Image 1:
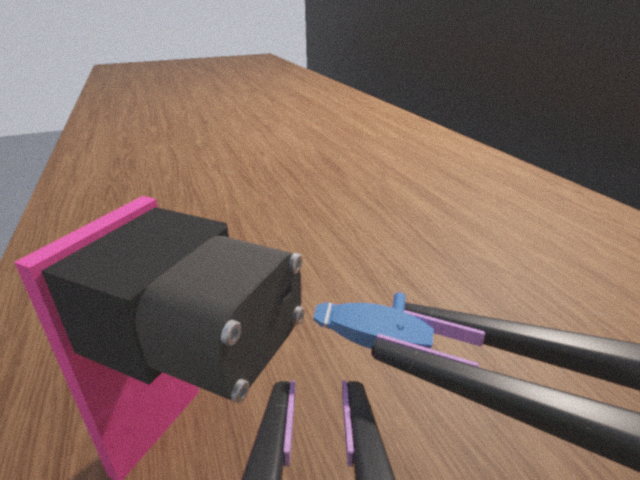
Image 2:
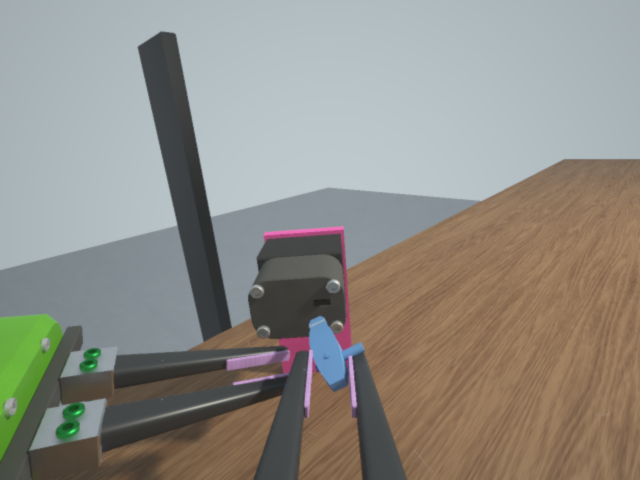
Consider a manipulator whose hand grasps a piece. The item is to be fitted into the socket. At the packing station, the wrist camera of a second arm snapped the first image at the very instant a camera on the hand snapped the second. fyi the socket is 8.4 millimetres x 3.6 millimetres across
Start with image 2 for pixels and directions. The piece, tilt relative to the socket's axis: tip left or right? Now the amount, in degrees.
left, 15 degrees
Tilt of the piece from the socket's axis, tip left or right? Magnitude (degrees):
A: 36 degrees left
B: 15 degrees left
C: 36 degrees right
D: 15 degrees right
B
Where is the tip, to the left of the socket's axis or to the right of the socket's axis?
left
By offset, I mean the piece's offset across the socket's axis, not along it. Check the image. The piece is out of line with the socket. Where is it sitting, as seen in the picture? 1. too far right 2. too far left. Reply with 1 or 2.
2
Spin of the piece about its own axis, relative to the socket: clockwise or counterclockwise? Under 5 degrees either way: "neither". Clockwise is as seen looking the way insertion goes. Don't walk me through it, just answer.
counterclockwise
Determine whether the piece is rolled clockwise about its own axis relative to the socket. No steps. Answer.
no
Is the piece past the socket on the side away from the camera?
Yes
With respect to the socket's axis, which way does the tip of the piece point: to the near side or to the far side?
near side
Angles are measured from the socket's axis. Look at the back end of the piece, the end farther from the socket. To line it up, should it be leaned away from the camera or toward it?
Toward it
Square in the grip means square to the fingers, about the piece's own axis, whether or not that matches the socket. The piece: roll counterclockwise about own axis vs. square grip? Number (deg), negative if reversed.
20
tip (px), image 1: (314, 312)
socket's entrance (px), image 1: (285, 294)
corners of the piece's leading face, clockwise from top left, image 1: (316, 304), (316, 307), (313, 319), (313, 317)
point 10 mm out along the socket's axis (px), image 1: (312, 301)
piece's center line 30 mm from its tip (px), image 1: (405, 334)
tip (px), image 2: (316, 319)
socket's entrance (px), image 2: (321, 302)
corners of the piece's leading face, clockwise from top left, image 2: (310, 320), (320, 315), (321, 318), (312, 322)
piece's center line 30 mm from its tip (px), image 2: (333, 368)
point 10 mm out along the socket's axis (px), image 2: (321, 313)
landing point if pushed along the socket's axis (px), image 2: (317, 306)
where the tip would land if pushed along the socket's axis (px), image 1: (282, 302)
